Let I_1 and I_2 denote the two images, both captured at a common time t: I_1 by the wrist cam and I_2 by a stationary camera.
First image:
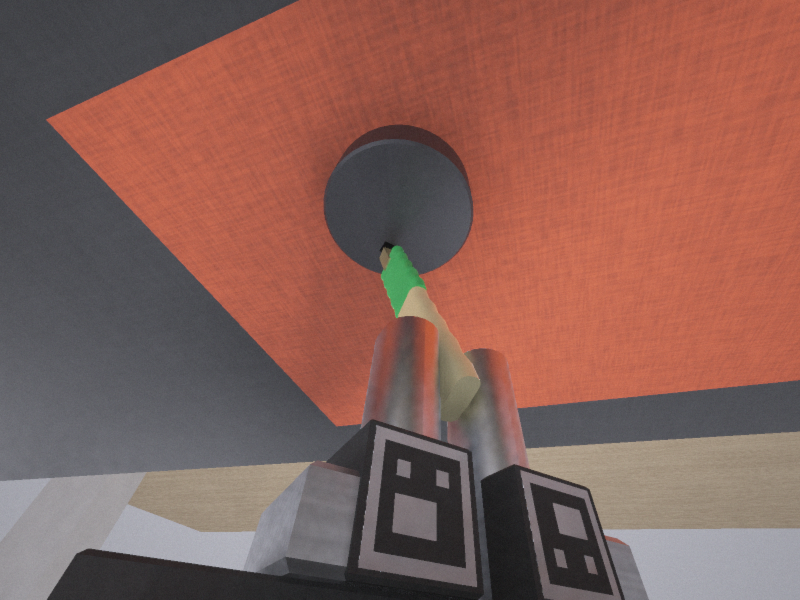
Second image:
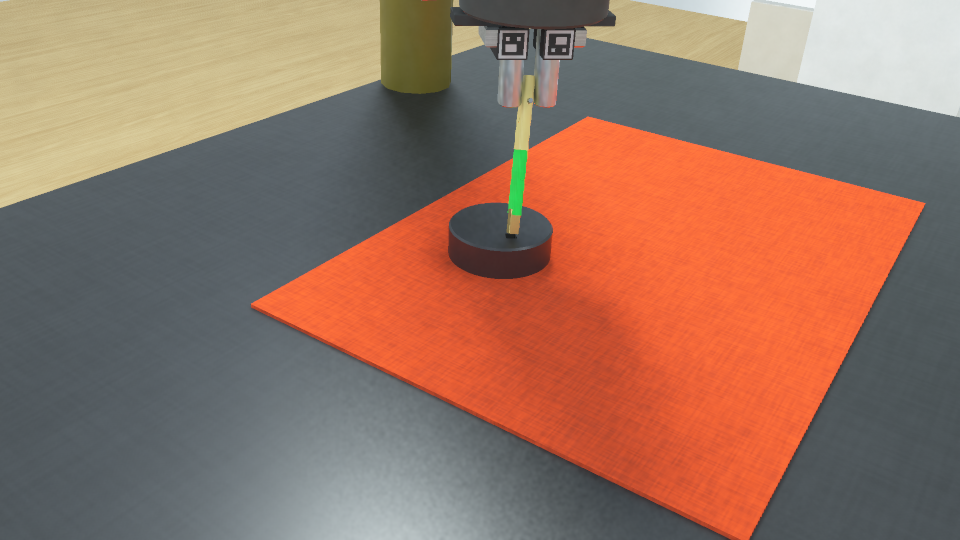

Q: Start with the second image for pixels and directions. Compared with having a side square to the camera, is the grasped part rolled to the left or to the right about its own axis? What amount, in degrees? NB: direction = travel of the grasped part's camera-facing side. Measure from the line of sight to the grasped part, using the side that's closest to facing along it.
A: Unclear from this view: somewhere between 1.0° left and 45.0° right. I'd look again from closer, or from another side.
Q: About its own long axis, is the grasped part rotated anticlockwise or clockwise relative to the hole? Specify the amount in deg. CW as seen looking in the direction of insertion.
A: 4.1° anticlockwise
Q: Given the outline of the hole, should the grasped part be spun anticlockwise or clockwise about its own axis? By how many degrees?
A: 4.1° clockwise
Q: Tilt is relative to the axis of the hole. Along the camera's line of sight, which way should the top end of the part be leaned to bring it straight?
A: Toward the camera
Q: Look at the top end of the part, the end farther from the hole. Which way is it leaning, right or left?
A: Right
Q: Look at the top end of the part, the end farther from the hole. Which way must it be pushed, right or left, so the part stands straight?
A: Left
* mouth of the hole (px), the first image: (388, 249)
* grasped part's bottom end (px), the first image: (387, 255)
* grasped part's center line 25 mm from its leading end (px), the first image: (398, 276)
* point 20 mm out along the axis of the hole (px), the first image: (383, 277)
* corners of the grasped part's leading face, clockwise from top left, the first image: (383, 246), (396, 251), (391, 262), (378, 258)
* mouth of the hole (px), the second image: (510, 236)
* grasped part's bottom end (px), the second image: (512, 233)
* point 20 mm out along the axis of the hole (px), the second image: (513, 205)
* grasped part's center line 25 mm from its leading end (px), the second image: (516, 190)
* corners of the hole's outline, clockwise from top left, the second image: (504, 233), (515, 233), (517, 238), (506, 238)
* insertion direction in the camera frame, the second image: [-0.04, 0.86, 0.50]
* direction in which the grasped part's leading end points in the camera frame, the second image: [-0.09, 0.98, 0.15]
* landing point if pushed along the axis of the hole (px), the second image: (512, 237)
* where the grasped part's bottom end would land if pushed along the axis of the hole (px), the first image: (388, 251)
